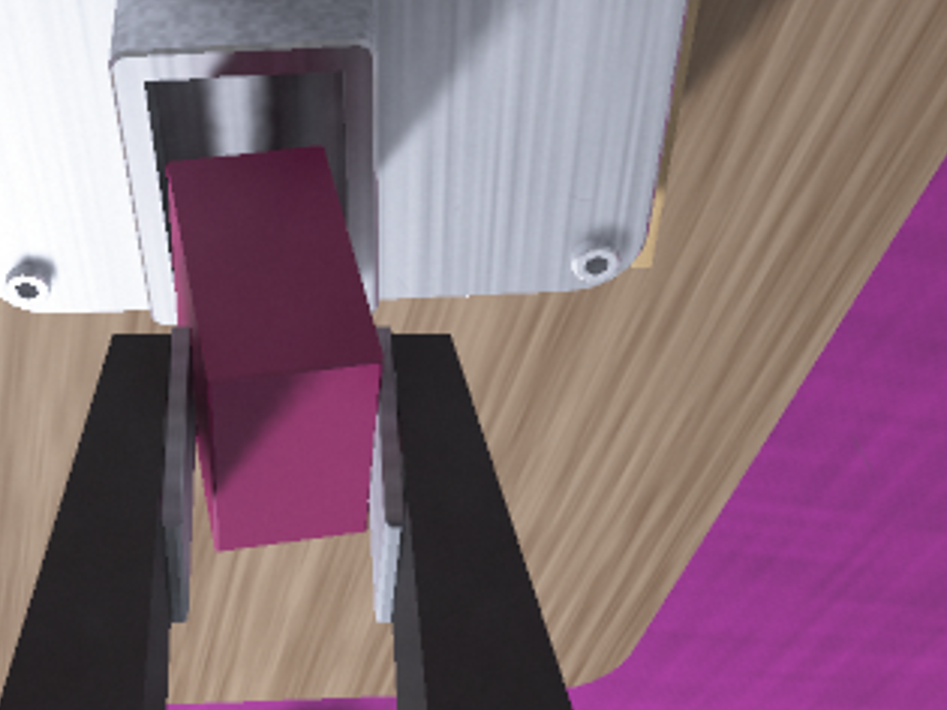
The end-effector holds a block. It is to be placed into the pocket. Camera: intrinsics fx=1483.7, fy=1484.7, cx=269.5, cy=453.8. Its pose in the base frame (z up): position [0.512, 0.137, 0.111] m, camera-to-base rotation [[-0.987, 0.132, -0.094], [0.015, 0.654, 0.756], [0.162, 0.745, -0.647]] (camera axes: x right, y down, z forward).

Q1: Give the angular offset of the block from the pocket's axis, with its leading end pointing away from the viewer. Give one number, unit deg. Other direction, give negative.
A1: -2
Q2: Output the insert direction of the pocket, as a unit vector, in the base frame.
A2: [-0.16, -0.01, -0.99]
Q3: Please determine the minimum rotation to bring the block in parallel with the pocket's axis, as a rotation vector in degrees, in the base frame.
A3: [3, 9, -1]
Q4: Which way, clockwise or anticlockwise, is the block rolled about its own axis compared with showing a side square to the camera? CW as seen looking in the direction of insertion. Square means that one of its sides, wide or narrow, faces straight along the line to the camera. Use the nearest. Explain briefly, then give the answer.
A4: Across its leading end, its midline runs from [172, 256] to [318, 239]
Square to the camera, that would run from [173, 264] to [318, 232]
So it's rolled about 9° clockwise
Answer: clockwise
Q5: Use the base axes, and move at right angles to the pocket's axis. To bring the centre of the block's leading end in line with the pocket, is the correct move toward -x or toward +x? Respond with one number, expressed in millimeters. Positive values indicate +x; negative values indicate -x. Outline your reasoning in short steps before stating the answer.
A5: Move to the right ≈ 0.6 mm, along [-0.99, 0.04, 0.16]
Move away from the viewer ≈ -4.3 mm, along [0.03, 1.00, -0.01]
x: 0.6 × -0.99 + -4.3 × 0.03 = -0.7 mm
Answer: -0.7
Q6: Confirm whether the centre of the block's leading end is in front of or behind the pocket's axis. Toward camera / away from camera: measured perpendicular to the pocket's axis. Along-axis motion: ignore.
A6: behind
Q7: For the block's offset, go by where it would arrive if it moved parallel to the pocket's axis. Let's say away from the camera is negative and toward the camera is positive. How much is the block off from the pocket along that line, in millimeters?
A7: -4.3 mm
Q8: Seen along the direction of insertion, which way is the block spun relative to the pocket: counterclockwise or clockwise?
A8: It's spun clockwise.
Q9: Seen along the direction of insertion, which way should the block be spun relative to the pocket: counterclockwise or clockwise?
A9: It should be spun counterclockwise.
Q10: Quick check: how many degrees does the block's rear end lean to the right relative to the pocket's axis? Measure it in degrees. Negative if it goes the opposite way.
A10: 10
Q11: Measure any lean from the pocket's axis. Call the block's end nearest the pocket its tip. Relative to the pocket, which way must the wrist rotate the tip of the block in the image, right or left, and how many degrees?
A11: Right, 10 degrees
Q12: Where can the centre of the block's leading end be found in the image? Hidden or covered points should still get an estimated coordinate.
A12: [246, 248]
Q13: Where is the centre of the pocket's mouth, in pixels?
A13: [254, 198]
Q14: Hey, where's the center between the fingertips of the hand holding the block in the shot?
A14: [281, 378]
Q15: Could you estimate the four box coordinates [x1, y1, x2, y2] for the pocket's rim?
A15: [143, 71, 349, 306]
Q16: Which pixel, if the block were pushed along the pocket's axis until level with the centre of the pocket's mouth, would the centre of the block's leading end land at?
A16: [246, 235]
